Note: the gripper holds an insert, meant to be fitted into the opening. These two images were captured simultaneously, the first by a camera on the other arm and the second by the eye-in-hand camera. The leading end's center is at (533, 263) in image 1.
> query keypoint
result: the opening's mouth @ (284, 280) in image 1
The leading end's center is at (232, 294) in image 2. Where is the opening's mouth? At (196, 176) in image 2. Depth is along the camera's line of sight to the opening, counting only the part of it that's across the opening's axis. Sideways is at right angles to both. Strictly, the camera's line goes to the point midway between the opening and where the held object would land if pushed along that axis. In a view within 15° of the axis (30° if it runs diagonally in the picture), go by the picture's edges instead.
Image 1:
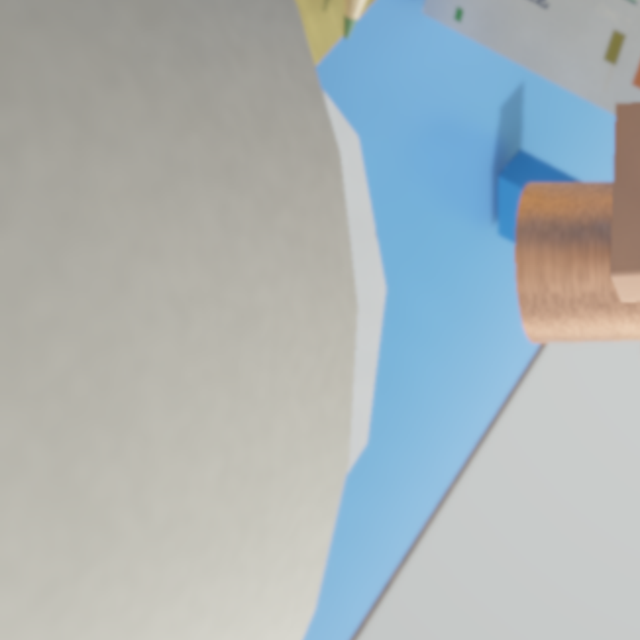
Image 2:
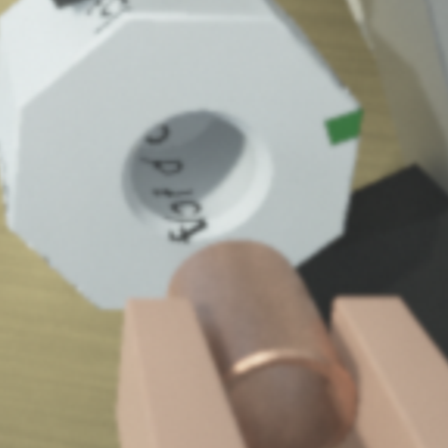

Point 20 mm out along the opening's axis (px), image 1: (507, 274)
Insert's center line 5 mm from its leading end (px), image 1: (587, 261)
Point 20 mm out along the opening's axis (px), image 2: (239, 272)
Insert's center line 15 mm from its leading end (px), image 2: (273, 391)
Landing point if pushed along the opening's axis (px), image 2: (186, 186)
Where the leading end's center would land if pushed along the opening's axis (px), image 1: (293, 269)
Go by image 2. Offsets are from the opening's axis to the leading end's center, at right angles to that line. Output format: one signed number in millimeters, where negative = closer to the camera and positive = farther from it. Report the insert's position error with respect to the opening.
0.9
